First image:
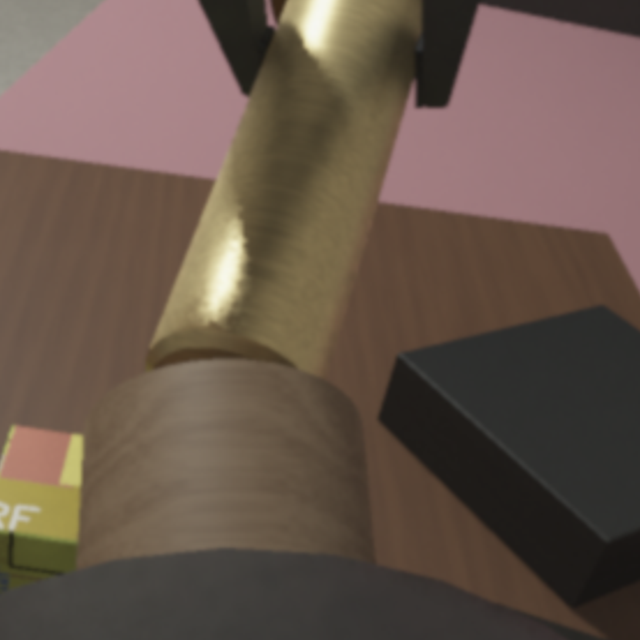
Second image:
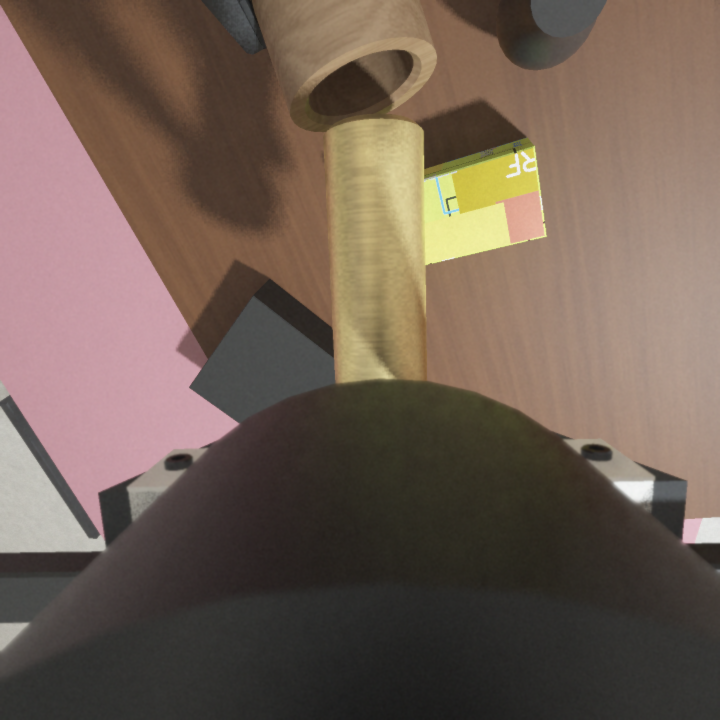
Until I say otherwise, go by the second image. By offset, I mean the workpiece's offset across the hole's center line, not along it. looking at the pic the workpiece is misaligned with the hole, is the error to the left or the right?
to the left
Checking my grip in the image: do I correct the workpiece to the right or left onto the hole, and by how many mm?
Right, 1 mm
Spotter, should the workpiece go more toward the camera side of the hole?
Yes
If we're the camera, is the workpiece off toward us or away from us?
away from us
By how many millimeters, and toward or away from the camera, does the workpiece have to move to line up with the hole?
3 mm toward the camera.
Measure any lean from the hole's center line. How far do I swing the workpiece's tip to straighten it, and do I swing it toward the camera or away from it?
2°, away from the camera
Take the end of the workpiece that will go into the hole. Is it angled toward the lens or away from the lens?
Toward the lens
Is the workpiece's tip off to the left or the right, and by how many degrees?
The right, 17°
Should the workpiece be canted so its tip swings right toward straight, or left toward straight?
Left
